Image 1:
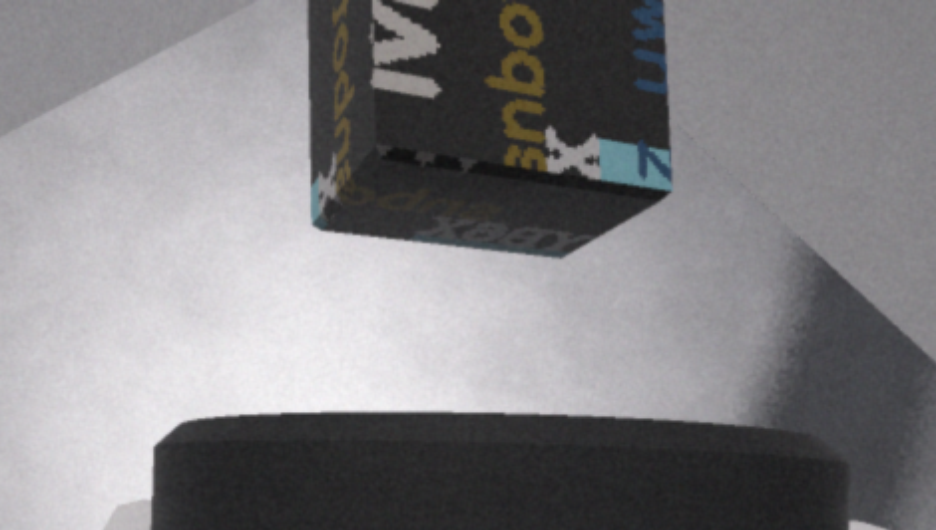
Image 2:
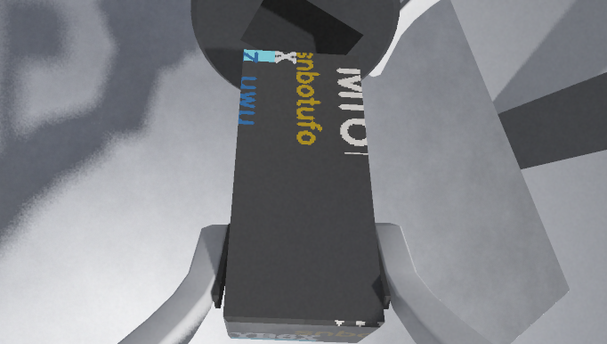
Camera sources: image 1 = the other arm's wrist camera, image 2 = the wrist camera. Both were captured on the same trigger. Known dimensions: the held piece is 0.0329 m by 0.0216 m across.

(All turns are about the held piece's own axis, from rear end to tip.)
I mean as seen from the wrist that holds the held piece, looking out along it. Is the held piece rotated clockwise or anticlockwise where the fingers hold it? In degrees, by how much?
clockwise, 7°

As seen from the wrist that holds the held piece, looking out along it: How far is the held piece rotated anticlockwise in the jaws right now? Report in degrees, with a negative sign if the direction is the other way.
-7

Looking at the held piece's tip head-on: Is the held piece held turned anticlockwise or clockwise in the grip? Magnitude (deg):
anticlockwise, 7°

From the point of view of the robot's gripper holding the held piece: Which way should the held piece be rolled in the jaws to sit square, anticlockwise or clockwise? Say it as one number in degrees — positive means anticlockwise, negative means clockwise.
7
